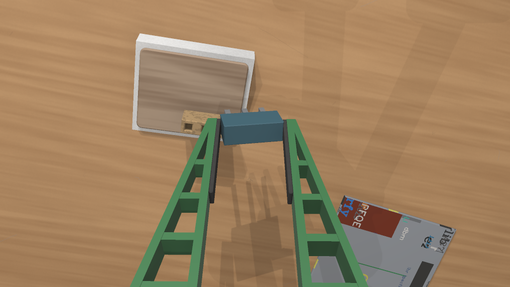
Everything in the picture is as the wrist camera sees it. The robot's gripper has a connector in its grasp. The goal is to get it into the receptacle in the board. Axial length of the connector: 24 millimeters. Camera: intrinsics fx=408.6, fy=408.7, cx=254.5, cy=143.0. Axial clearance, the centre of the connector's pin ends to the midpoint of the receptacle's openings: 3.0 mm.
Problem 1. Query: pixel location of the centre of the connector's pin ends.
[244, 110]

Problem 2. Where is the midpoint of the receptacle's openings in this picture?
[205, 129]

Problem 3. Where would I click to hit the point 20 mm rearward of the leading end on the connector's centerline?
[252, 129]

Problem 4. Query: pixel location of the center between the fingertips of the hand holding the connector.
[251, 124]

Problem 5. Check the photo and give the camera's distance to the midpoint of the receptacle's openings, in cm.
19.7 cm

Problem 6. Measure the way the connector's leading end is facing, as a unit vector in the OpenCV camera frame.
[-0.20, -0.47, 0.86]

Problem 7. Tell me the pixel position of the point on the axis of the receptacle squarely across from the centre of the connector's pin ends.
[204, 132]

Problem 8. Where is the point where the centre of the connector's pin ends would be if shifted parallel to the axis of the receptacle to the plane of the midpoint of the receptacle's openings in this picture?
[243, 108]

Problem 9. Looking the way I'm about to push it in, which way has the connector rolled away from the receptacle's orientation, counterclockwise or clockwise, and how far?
Counterclockwise, 9°.

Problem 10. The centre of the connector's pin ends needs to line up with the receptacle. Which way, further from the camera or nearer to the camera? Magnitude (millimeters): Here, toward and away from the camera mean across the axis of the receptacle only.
further, 12 mm

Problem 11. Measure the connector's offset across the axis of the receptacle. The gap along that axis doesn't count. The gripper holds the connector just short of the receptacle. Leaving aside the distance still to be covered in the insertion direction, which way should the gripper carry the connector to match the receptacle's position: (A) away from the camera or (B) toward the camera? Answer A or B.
A

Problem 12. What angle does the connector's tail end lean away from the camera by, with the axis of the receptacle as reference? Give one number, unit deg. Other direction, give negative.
2

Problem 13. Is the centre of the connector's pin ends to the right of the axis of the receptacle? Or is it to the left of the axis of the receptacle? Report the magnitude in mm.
right, 18 mm

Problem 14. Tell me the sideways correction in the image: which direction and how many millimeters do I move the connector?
Left, 18 mm
